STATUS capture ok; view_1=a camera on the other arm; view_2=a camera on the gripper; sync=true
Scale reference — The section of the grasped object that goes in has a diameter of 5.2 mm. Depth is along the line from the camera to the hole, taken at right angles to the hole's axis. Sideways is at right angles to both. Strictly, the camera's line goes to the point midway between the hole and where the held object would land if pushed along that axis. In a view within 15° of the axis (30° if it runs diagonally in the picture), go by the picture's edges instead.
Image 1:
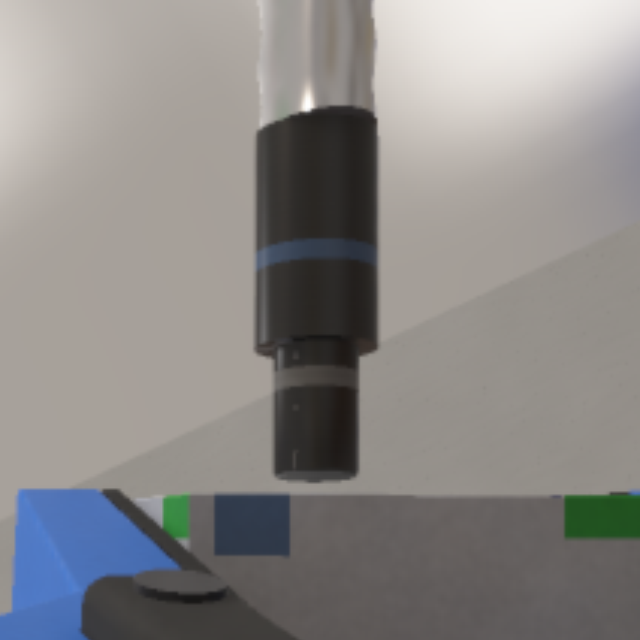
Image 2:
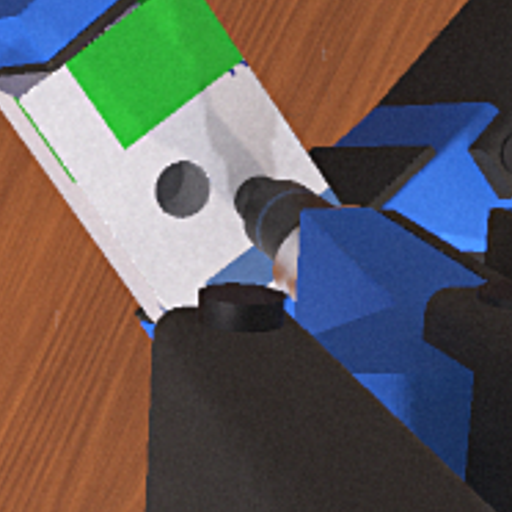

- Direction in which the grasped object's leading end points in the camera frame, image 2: [-0.03, -0.22, 0.98]
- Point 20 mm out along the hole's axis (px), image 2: [256, 224]
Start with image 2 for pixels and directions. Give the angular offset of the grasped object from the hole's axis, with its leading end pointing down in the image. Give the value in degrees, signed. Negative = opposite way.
-5
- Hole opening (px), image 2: [183, 189]
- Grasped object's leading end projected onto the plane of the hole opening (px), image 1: [315, 497]
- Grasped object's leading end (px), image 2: [258, 200]
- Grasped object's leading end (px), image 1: [315, 476]
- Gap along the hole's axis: 1.3 mm
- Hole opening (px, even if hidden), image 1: [367, 499]
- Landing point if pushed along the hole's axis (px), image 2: [253, 197]
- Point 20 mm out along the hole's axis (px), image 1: [367, 198]
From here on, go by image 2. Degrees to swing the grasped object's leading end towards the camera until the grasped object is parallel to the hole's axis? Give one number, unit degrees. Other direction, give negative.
5
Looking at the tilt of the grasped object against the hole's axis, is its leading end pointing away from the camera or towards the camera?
Away
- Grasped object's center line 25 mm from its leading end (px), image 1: [316, 95]
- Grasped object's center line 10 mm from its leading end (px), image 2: [286, 221]
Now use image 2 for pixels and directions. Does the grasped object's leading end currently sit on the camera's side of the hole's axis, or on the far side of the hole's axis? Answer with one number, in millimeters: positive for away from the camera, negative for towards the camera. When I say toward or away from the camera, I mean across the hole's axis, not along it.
7.4
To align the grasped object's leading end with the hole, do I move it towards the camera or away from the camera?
Towards
